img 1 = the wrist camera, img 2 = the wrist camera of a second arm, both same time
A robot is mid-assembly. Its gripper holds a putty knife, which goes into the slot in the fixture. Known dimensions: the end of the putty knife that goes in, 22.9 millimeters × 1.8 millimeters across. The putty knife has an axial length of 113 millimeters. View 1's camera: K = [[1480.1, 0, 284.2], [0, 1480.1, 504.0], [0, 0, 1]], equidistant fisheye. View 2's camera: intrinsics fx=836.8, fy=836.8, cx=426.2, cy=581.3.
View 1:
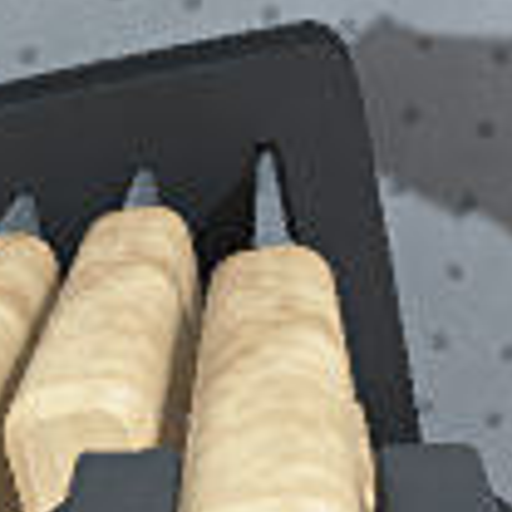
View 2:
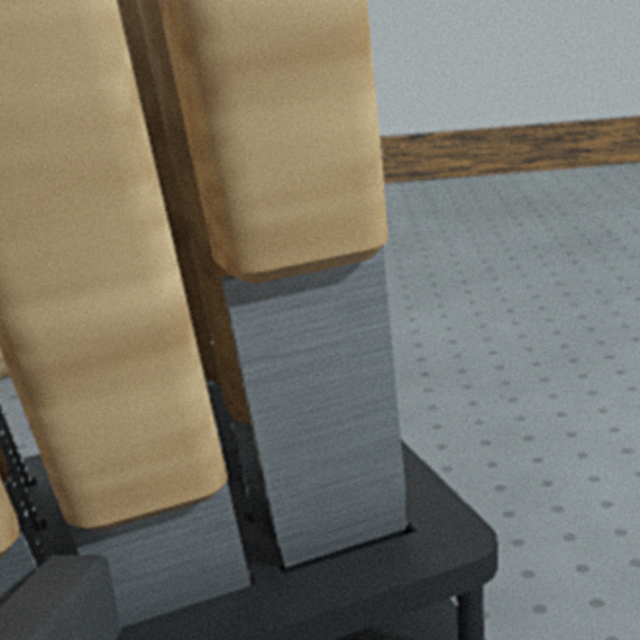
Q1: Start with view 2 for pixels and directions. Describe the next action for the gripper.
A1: It's lined up and straight, so slide it straight in.
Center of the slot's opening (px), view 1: (281, 226)
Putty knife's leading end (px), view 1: (281, 227)
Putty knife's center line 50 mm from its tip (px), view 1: (282, 348)
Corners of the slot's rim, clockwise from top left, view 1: (255, 147), (275, 143), (306, 302), (287, 306)
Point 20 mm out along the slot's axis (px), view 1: (282, 266)
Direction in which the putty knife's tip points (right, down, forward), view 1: [0.00, -0.44, 0.90]
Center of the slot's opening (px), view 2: (347, 546)
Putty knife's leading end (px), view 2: (346, 546)
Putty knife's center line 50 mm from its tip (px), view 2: (300, 241)
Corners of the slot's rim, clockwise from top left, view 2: (278, 563), (406, 522), (413, 530), (283, 572)
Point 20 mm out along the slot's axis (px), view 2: (332, 442)
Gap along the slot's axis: 0.2 mm
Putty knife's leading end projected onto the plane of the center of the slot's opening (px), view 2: (346, 547)
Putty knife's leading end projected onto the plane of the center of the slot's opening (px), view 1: (281, 227)
